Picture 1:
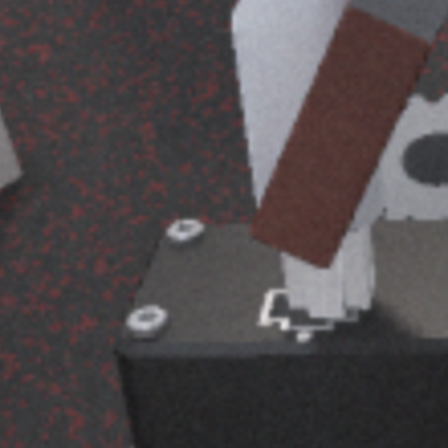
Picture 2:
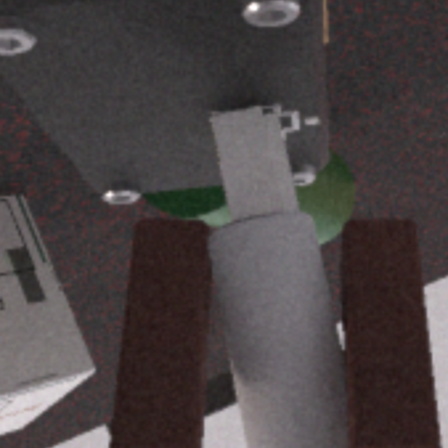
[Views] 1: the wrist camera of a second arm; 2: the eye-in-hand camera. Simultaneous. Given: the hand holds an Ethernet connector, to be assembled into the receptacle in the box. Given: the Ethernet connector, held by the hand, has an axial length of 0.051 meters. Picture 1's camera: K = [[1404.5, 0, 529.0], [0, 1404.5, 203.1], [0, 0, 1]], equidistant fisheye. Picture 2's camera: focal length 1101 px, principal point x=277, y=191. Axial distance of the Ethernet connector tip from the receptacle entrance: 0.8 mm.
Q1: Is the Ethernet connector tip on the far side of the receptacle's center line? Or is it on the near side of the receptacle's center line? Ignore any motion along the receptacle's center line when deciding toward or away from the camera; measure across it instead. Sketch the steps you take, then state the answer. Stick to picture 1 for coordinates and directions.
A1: Picture 1: leading end at x=332, y=295, receptacle at x=311, y=306
Picture 2: leading end at x=237, y=125, receptacle at x=249, y=125
Let g be the gap along the axis, d the offset away from picture 1's camera, and s the offset to the right in picture 1
s ≈ 3.2 mm
In picture 1 it looks 1.2 mm out along the axis: 0.87 g + 0.5 d = 1.2
In picture 2 it looks -1.7 mm across the axis (right is positive): -0.98 d - 0.22 s = -1.7
Solving: g = 0.8 mm, d = 1.0 mm
So: far side
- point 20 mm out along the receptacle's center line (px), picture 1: x=298, y=180
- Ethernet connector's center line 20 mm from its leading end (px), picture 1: x=318, y=178
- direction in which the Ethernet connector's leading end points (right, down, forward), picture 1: [0.02, 0.84, 0.55]
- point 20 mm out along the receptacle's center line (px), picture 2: x=262, y=268
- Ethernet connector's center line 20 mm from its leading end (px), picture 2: x=267, y=268
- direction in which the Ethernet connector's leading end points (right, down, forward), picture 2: [-0.20, -0.94, 0.28]
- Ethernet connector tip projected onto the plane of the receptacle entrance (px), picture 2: x=236, y=119
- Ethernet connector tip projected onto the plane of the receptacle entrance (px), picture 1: x=333, y=300
